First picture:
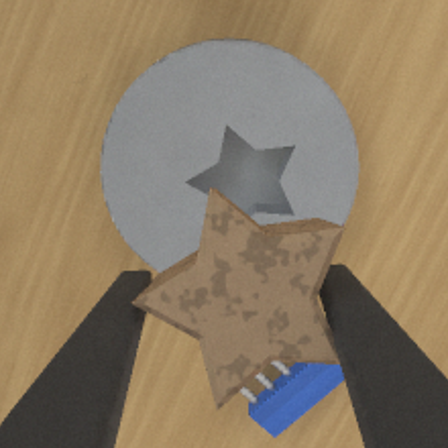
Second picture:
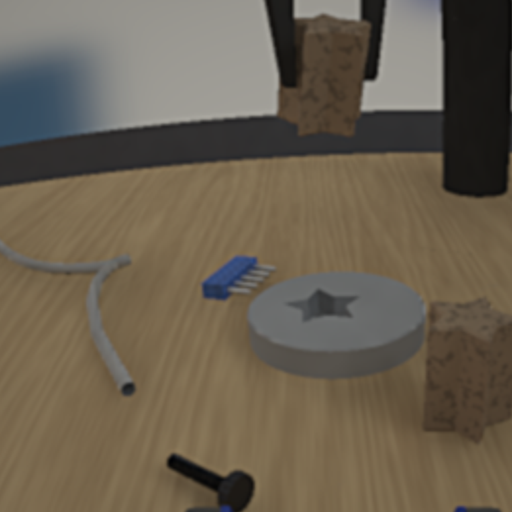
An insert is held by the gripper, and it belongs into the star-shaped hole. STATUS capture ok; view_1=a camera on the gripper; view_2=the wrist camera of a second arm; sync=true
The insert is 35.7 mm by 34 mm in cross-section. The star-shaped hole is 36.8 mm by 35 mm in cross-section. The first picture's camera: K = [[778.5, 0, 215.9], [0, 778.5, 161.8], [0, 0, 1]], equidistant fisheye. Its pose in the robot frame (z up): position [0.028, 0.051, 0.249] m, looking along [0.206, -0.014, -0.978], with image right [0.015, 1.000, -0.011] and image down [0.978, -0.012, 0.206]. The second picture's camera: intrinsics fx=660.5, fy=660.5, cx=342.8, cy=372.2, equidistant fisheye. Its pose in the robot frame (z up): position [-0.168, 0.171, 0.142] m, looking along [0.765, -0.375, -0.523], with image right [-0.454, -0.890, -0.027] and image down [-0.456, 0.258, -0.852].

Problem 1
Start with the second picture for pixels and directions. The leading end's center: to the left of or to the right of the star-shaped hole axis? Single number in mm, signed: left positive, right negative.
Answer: -2.1
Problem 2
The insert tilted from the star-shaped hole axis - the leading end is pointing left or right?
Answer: Left
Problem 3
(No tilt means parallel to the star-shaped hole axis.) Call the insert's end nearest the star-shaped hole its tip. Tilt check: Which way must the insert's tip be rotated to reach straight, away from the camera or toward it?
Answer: The tip must be rotated 13° toward the camera.
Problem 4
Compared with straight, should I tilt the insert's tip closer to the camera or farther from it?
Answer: Closer to the camera.
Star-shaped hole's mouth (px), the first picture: (245,181)
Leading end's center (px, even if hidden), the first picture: (246,271)
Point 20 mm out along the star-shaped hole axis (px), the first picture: (247,197)
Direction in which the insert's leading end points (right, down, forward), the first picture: [0.02, 0.04, 1.00]
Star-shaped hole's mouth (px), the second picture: (323,305)
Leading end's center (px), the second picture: (320,123)
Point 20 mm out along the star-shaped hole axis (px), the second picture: (321,265)
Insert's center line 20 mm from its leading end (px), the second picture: (324,79)
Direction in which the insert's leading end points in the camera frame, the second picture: [-0.09, 0.72, 0.69]
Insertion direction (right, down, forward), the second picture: [0.03, 0.85, 0.52]
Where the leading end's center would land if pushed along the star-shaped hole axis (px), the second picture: (327,304)
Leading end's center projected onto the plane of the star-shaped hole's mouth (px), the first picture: (239,180)
